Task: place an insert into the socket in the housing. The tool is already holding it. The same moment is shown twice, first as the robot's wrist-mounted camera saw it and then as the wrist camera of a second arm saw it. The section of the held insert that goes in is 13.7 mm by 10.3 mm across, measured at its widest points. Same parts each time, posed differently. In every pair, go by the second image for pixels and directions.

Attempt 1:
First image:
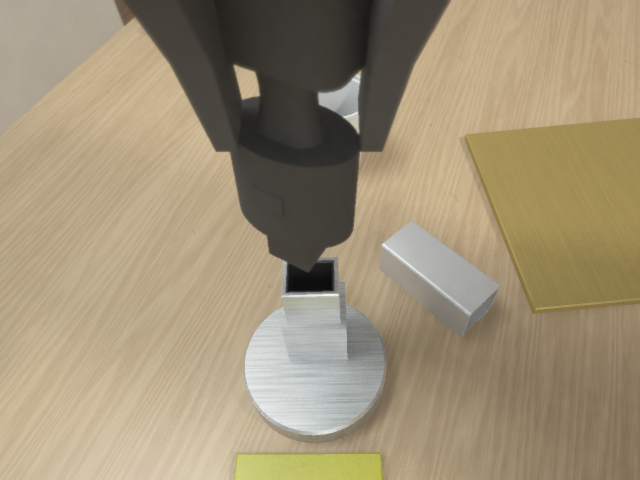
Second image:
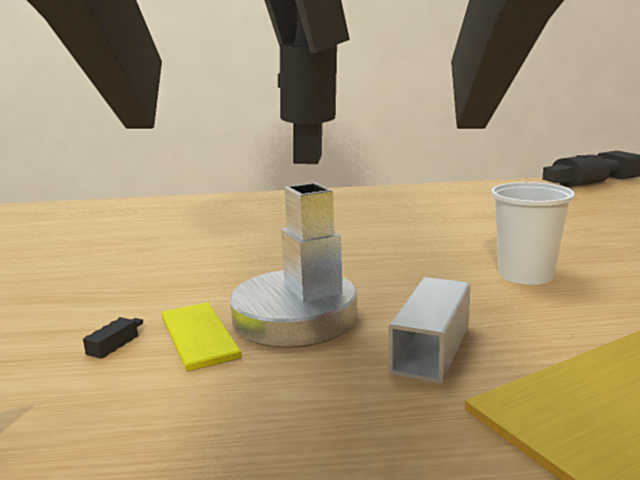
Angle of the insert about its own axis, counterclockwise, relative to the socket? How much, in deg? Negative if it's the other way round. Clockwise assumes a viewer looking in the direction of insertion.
-30.2

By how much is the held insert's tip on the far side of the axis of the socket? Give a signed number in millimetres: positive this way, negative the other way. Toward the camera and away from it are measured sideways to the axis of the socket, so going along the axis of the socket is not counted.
3.3
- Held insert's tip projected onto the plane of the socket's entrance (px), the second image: x=309, y=186

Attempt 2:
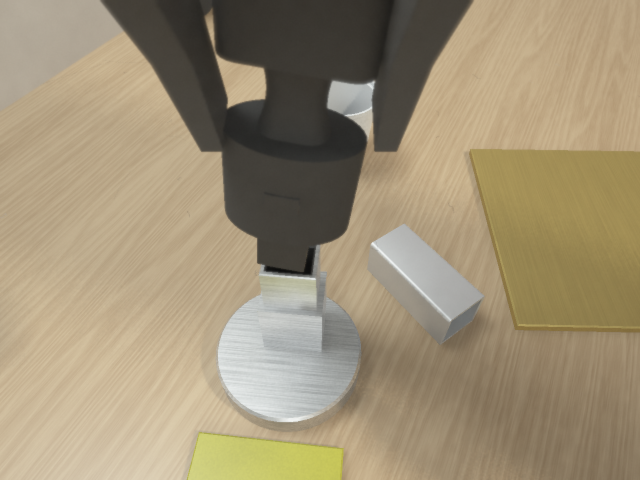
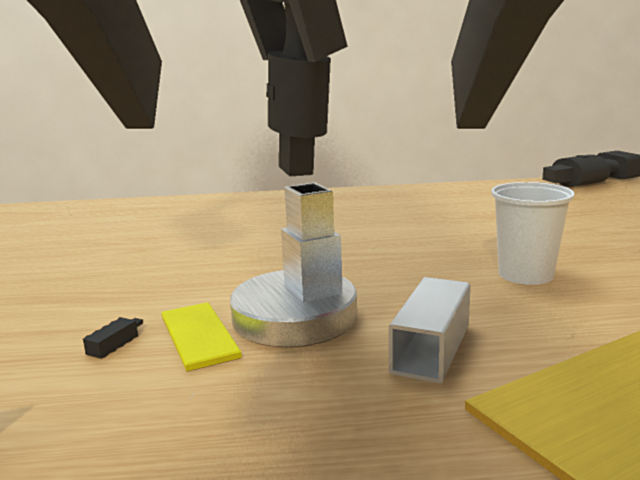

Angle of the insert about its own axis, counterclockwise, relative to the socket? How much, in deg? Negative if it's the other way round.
-2.8

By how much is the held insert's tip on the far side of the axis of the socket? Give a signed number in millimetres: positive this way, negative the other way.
-0.8
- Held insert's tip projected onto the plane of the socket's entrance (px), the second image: x=296, y=189

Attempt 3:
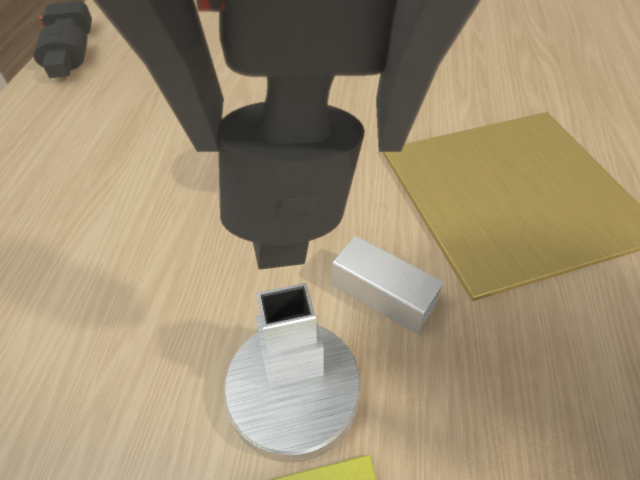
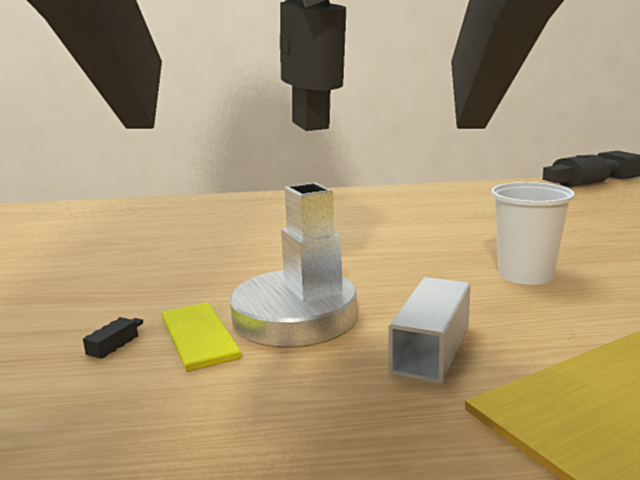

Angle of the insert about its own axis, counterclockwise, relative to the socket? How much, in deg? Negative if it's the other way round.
1.0

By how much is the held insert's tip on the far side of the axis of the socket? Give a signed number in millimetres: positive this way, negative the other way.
1.0
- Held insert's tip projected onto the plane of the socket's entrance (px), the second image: x=313, y=187
